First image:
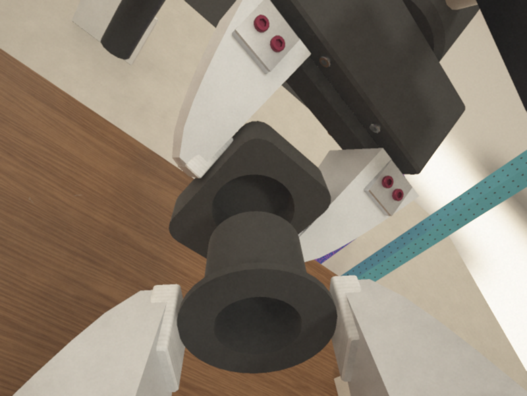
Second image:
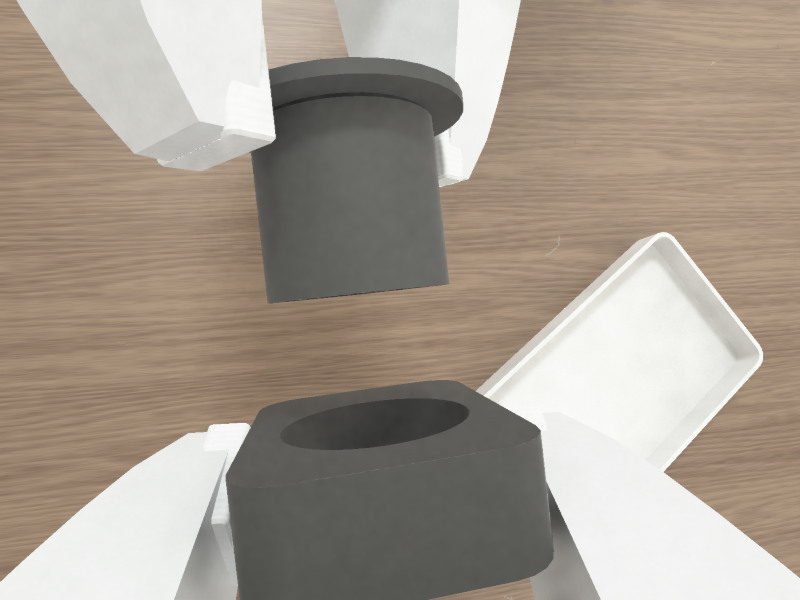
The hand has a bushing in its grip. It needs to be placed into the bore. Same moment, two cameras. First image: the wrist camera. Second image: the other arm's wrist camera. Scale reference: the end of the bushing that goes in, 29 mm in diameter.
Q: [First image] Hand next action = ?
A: It's lined up and straight, so push it straight in.
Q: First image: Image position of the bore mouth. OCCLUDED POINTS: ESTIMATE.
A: [253, 210]
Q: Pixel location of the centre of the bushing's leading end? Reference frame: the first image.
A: [254, 249]
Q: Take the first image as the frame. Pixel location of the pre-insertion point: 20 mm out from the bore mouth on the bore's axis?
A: [255, 247]
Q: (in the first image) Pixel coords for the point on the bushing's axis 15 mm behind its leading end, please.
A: [256, 284]
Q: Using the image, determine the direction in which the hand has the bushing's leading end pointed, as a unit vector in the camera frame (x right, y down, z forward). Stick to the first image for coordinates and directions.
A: [-0.05, -0.54, 0.84]
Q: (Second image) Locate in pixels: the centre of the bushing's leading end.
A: [359, 293]
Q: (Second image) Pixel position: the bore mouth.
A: [375, 420]
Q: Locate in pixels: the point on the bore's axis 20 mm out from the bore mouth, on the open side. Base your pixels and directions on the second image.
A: [361, 296]
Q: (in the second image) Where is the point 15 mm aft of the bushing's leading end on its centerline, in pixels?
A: [349, 200]
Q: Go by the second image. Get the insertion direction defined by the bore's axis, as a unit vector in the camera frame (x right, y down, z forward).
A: [0.11, 0.99, 0.01]
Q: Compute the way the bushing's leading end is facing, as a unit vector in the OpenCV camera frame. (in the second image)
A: [0.11, 0.99, 0.01]
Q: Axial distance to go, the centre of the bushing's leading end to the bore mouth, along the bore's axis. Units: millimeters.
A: 20.4 mm
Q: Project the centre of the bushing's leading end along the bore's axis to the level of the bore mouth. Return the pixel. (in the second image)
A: [374, 419]
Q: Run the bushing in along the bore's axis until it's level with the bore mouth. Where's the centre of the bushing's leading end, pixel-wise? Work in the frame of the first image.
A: [252, 212]
